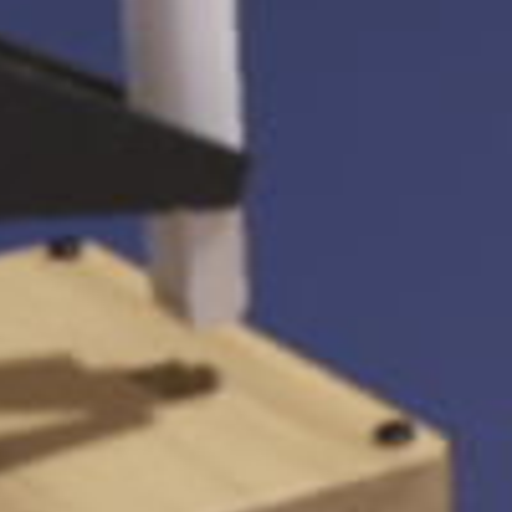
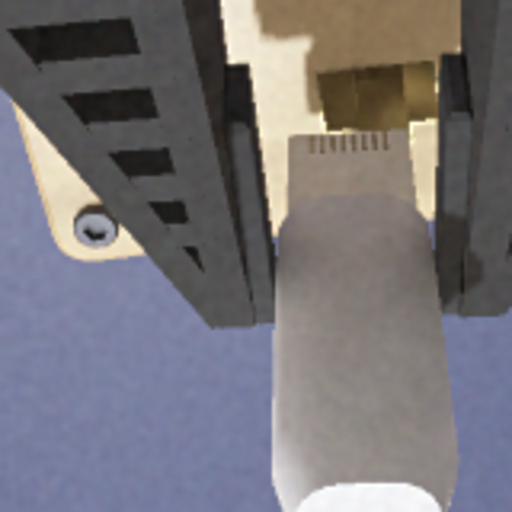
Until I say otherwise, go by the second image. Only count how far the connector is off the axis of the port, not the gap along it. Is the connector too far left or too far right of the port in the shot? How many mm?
Left, 3.5 mm
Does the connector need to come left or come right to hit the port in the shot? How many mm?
Right, 3.5 mm
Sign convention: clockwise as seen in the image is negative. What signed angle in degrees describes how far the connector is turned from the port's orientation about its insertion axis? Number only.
-5
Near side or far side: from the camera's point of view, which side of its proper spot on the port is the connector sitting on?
Far side
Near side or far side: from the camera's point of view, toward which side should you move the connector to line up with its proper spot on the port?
Near side
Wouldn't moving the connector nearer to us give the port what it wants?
Yes
